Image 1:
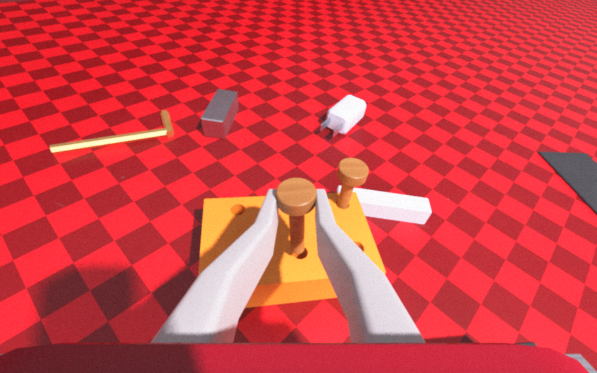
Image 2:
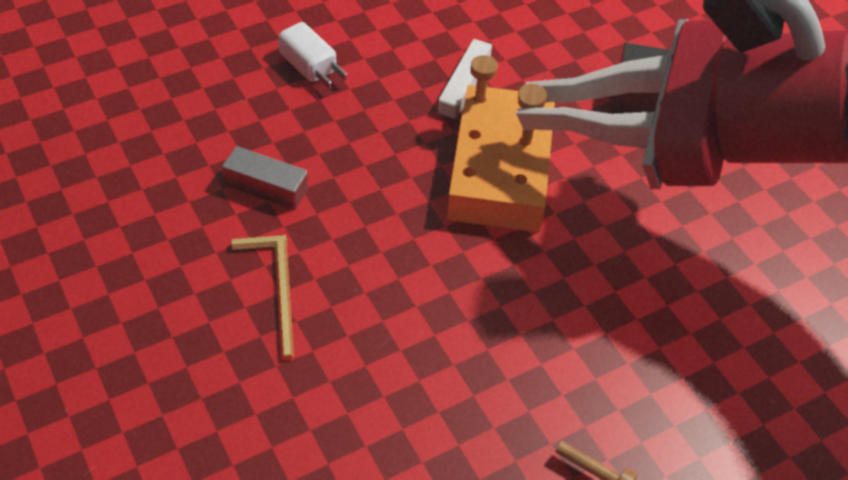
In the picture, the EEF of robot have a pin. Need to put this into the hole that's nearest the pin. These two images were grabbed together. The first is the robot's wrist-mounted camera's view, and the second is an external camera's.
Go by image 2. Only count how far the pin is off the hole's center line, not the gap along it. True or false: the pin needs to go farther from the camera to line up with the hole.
True
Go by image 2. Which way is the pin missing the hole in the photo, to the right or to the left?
It's missing it to the right.
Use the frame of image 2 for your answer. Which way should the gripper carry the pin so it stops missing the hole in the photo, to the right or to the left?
It should carry it to the left.
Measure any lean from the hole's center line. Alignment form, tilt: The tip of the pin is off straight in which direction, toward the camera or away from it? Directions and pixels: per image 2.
The tip is off straight by 6° away from the camera.
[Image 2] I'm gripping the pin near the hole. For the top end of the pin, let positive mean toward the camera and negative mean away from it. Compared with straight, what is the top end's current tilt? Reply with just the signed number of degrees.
6
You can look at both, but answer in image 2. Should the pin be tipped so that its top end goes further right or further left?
right
